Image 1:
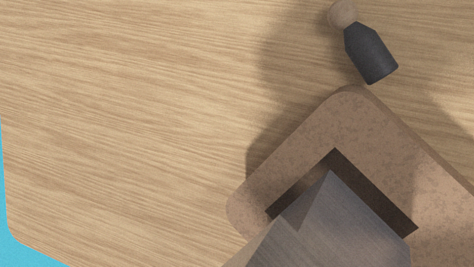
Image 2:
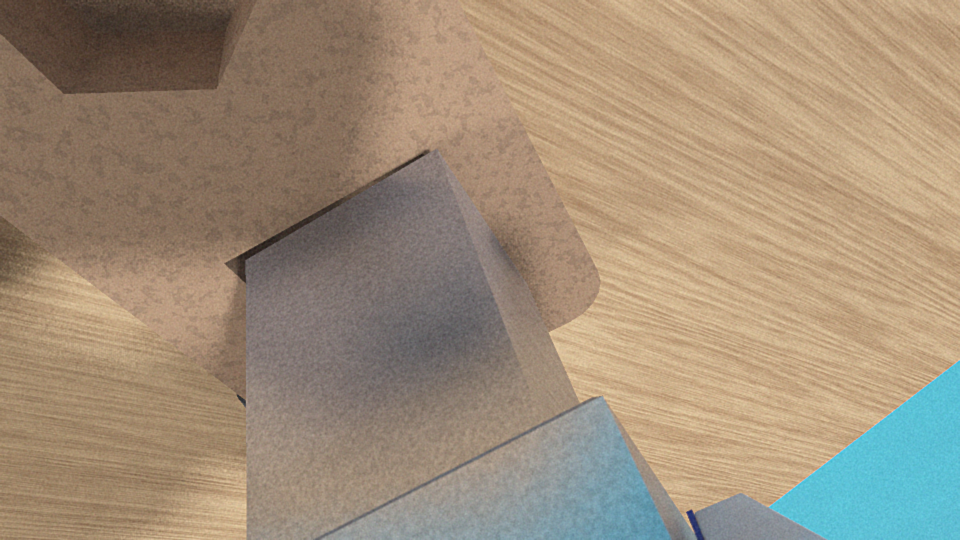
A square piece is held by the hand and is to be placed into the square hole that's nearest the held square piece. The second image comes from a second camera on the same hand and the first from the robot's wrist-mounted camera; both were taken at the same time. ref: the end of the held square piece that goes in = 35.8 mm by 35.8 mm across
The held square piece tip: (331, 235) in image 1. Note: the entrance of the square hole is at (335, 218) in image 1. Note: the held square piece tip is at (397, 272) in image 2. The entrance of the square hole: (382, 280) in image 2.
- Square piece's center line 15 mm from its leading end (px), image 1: (324, 258)
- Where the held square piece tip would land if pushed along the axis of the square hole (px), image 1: (332, 231)
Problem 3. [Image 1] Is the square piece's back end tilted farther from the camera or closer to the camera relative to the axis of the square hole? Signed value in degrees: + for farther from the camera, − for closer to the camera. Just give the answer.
0
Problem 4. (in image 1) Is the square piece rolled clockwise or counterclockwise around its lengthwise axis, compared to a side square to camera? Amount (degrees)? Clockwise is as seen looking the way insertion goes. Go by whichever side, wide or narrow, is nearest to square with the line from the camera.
Clockwise, 29 deg
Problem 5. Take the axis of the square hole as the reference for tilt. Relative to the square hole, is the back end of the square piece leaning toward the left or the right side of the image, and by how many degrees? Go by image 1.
Toward the left side, 2 degrees
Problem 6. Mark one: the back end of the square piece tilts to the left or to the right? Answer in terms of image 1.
left
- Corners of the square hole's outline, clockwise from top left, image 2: (223, 263), (422, 153), (518, 295), (351, 380)
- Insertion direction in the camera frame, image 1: [0.37, -0.23, 0.90]
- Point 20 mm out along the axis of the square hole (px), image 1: (328, 247)
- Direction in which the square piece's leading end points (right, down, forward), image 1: [0.40, -0.23, 0.89]
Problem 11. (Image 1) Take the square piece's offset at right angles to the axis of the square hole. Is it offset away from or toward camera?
Away
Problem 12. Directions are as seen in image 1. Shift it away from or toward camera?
Toward
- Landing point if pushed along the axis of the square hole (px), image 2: (395, 260)
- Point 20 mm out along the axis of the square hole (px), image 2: (395, 362)
